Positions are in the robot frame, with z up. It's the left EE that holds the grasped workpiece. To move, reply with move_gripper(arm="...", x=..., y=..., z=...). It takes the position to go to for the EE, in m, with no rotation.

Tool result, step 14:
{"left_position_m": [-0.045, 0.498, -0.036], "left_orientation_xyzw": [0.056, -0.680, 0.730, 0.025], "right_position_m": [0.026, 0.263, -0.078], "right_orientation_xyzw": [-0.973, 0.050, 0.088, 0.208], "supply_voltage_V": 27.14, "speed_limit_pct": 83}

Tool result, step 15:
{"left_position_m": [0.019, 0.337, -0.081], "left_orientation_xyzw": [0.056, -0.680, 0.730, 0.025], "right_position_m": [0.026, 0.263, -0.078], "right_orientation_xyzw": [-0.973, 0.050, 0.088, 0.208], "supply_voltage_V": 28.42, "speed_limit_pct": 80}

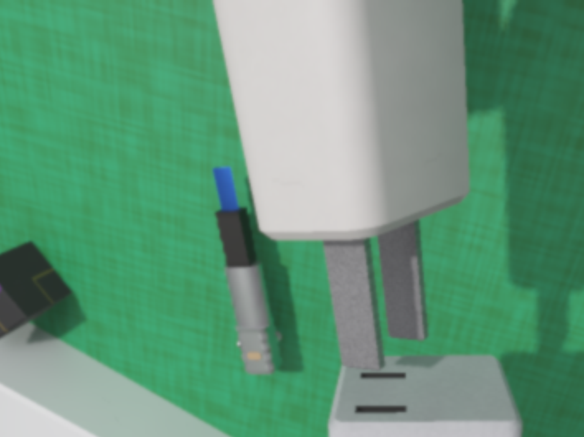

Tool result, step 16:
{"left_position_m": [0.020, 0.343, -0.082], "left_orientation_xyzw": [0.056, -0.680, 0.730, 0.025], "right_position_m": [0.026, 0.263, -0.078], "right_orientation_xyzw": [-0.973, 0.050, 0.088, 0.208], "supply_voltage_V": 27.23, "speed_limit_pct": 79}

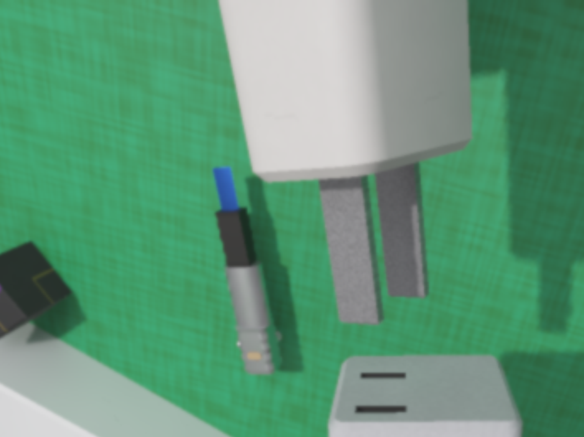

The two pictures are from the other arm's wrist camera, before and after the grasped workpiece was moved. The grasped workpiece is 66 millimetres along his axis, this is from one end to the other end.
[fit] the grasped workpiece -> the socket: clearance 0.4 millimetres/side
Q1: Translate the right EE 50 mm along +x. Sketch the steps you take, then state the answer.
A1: Now at [0.026, 0.263, -0.078]
Move by [0.050, 0.000, 0.000]
x: 0.026 + 0.050 = 0.076
y: 0.263 + 0.000 = 0.263
z: -0.078 + 0.000 = -0.078
=> move_gripper(arm="right", x=0.076, y=0.263, z=-0.078)

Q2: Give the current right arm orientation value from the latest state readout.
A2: [-0.973, 0.050, 0.088, 0.208]
